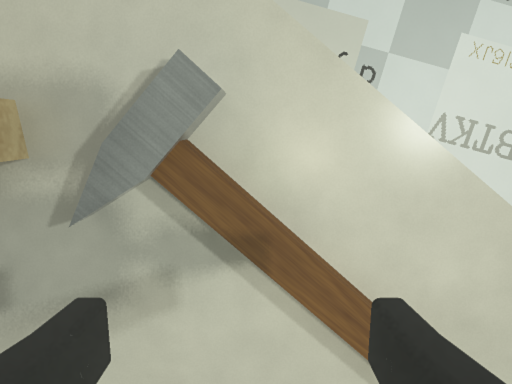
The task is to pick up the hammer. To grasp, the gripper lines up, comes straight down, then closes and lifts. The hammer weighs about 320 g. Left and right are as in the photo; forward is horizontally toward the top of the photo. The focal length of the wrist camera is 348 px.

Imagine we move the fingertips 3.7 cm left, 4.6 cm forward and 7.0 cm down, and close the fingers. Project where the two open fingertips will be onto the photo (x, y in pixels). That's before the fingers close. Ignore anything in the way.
[83, 148] and [243, 149]

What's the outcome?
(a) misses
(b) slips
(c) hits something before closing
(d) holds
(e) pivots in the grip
d

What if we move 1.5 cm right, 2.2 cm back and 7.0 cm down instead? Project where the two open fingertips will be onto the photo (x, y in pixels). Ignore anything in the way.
[202, 289] and [350, 289]
